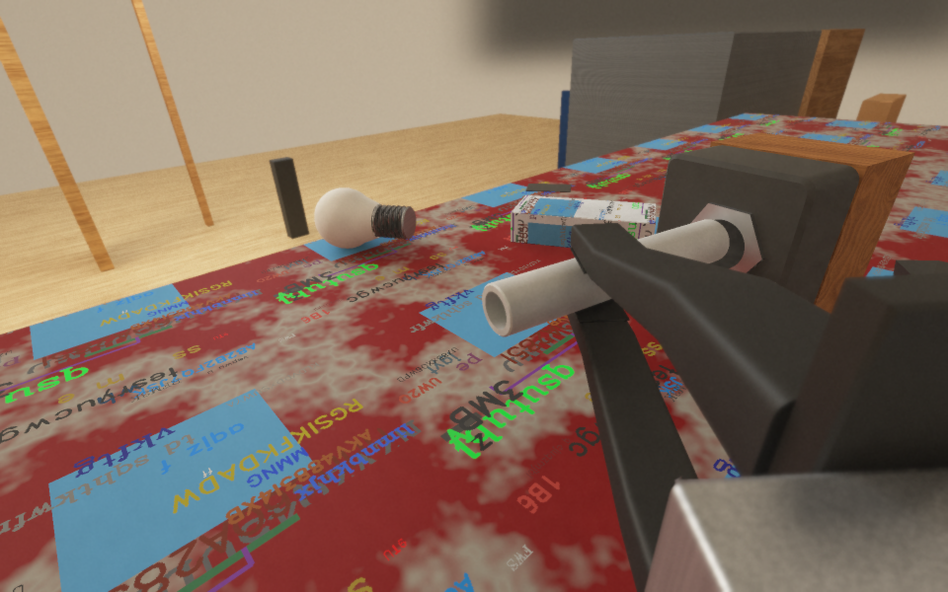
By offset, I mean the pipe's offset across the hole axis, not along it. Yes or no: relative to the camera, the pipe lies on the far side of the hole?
Yes
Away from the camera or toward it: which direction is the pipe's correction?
Toward the camera.
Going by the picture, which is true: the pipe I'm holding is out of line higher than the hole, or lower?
higher
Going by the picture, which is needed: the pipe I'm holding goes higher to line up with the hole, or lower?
lower
